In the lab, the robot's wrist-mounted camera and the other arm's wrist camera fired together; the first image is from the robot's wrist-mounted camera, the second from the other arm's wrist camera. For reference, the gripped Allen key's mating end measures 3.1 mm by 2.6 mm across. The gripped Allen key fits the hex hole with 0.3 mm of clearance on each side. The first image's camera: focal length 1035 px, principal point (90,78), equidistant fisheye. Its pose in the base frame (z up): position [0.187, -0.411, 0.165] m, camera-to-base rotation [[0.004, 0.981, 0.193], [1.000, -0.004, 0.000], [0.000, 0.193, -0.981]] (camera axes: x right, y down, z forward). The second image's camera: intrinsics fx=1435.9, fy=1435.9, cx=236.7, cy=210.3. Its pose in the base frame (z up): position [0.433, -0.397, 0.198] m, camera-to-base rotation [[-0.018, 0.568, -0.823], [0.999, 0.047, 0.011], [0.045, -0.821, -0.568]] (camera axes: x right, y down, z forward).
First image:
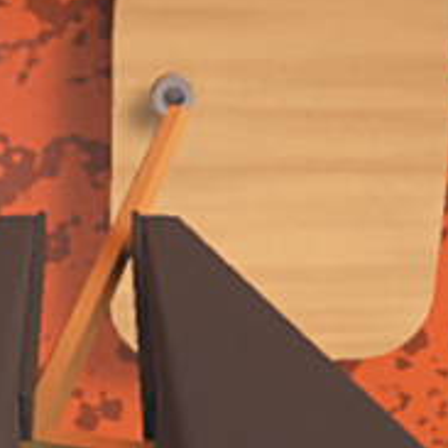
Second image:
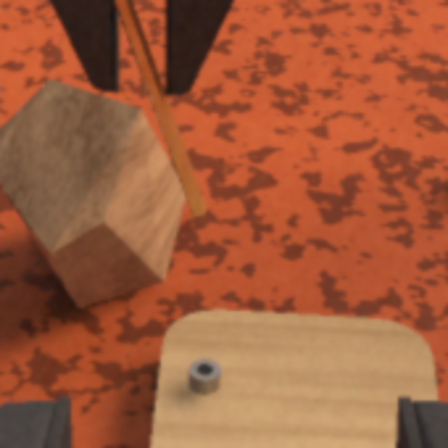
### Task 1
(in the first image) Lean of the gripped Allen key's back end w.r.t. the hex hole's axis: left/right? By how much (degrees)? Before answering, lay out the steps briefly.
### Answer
Tip at (177,114)
50 mm back along its center line: (55,384)
If it were straight, that would be at (233,272)
The difference has a component of 174.5 px left
At about 13.42 px/mm, that's 174.5 / 13.42 = 13.0 mm
Its back end leans asin(13.0 / 50) = 15° that way, so its tip points right
Final answer: left, 15°
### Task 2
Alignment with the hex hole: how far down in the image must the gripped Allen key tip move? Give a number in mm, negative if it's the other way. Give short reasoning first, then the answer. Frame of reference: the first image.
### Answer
Tip at (177,114), hex hole at (173,97)
Gap along the axis ≈ 33.8 mm
Pushed straight in, it lands at (158,63)
Its miss has a component of 34.2 px up in the image
Scale that way ≈ 6.51 px/mm
Offset = 34.2 / 6.51 = 5.3 mm
Final answer: 5.3
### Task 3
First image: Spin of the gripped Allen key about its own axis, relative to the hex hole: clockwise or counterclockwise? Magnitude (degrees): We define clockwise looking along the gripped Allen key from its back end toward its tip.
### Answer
Can't tell exactly from this view: somewhere between 21° clockwise and 8° counterclockwise. I'd look again from closer, or from another side.
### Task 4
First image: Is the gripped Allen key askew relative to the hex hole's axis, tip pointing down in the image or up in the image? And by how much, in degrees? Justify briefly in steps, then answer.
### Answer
Tip at (177,114)
50 mm back along its center line: (55,384)
If it were straight, that would be at (233,272)
The difference has a component of 126.9 px down in the image
At about 12.05 px/mm, that's 126.9 / 12.05 = 10.5 mm
Its back end leans asin(10.5 / 50) = 12° that way, so its tip points up in the image
Final answer: up, 12°
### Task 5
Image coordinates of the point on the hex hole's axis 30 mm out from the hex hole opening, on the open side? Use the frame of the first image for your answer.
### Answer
(192,149)
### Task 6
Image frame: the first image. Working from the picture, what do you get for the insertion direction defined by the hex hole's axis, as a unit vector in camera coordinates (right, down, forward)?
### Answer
[0.00, -0.19, 0.98]
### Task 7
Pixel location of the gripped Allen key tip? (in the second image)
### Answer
(199,211)
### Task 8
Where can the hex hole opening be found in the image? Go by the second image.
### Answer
(204,369)
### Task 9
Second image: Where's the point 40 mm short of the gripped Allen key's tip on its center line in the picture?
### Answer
(141,50)
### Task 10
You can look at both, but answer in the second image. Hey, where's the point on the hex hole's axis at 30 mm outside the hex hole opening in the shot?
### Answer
(210,245)
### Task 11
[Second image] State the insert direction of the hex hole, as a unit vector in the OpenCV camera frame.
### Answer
[-0.04, 0.82, 0.57]
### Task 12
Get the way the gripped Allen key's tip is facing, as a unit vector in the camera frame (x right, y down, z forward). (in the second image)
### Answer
[0.22, 0.67, 0.71]
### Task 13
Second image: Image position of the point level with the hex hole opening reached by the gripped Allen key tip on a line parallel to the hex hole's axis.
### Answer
(194,351)
